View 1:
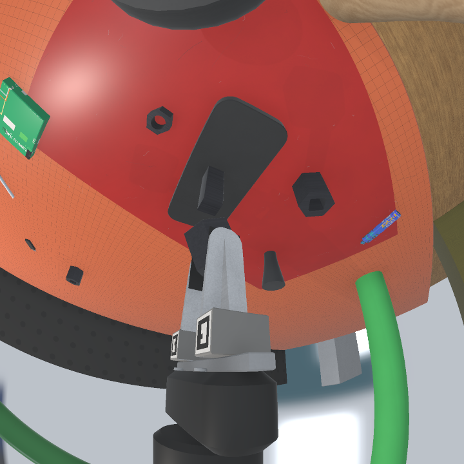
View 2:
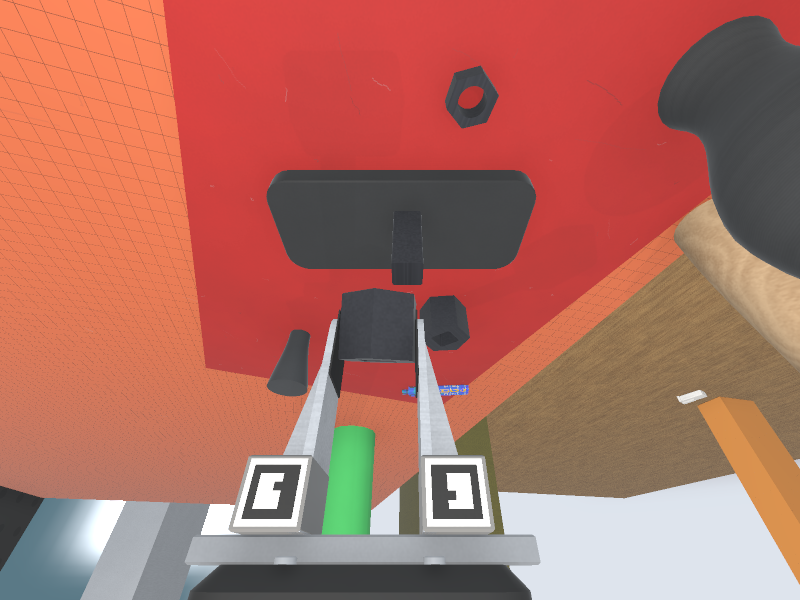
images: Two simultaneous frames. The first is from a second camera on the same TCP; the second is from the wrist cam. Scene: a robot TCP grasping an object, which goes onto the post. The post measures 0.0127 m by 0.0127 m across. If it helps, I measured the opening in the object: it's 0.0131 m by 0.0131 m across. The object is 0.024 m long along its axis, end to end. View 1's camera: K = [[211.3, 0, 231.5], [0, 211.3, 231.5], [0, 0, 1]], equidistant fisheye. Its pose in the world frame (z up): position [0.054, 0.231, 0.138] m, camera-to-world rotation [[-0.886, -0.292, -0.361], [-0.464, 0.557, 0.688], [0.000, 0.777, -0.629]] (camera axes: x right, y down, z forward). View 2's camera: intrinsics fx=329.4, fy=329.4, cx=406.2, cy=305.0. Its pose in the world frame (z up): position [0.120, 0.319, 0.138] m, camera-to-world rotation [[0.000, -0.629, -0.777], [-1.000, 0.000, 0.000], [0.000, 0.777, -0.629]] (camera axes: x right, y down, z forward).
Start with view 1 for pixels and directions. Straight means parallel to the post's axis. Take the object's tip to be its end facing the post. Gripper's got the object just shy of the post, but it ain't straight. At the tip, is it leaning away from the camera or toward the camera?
Toward

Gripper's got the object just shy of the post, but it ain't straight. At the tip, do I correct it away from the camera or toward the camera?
Away

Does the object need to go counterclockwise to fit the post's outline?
No

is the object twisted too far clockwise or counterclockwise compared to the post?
counterclockwise

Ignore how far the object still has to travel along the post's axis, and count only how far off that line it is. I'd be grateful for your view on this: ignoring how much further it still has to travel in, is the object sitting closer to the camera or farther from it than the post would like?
farther

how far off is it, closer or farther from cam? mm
farther, 11 mm

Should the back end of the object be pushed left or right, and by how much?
Left, 24°

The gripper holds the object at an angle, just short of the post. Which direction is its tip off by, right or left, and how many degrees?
Left, 24 degrees
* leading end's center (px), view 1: (206, 230)
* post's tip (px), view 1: (209, 206)
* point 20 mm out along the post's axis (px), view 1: (207, 231)
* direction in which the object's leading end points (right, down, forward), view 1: [-0.38, -0.84, 0.38]
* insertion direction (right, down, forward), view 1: [0.00, -0.78, 0.63]
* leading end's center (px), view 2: (381, 298)
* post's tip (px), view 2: (407, 274)
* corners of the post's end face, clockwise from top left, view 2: (391, 262), (423, 262), (422, 284), (392, 284)
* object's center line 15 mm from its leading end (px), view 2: (379, 336)
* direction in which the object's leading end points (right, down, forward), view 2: [0.03, -0.98, 0.21]
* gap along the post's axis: 10 mm
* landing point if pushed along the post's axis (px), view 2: (382, 279)
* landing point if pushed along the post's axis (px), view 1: (207, 218)
